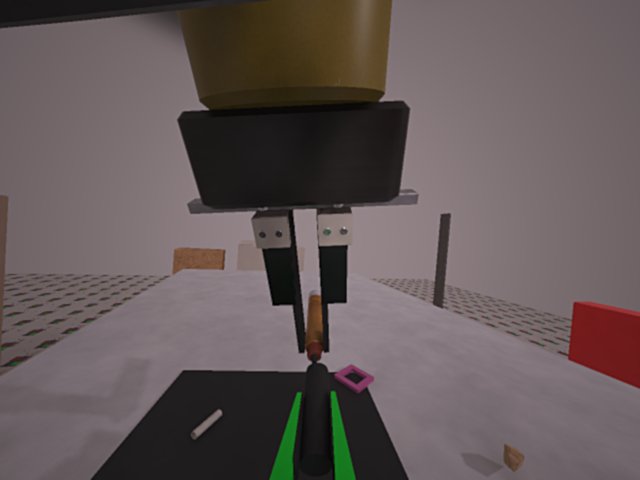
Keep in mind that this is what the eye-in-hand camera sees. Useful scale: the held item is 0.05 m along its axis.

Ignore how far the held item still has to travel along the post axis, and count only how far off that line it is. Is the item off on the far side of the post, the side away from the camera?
No
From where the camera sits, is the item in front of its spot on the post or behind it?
in front
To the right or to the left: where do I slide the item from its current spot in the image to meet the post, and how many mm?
To the left, 2.2 mm
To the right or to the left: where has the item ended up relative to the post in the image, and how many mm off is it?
To the right, 2.2 mm
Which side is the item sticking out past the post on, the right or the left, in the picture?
right
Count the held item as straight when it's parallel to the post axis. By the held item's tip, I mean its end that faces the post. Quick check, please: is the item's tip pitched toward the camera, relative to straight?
No
